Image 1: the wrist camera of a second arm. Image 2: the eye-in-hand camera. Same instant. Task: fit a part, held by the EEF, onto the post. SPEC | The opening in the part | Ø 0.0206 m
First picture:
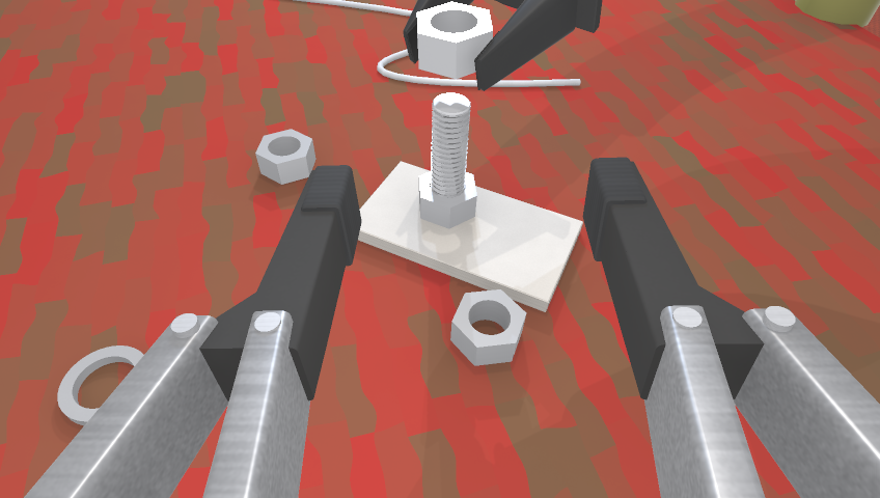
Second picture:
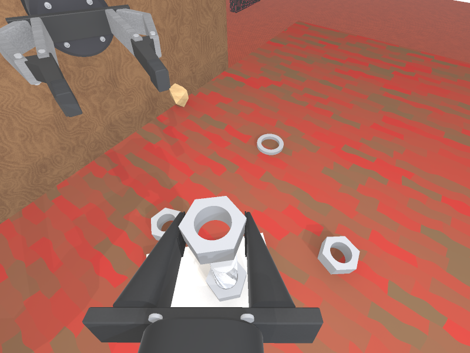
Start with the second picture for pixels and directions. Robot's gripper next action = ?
Tilt the part's back end 2 degrees closer to the camera, pivoting on its lower end. Shift the part 2.2 mm right and 5.7 mm closer to the camera. Then slide it straight on.
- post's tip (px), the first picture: (451, 102)
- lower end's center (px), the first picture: (453, 57)
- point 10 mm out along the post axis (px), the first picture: (452, 84)
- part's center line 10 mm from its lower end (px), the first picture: (454, 36)
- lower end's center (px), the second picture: (214, 235)
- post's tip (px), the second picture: (222, 257)
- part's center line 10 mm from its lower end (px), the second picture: (213, 227)
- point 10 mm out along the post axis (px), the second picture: (222, 253)
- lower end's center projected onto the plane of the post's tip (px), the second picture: (218, 250)
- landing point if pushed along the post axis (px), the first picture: (451, 109)
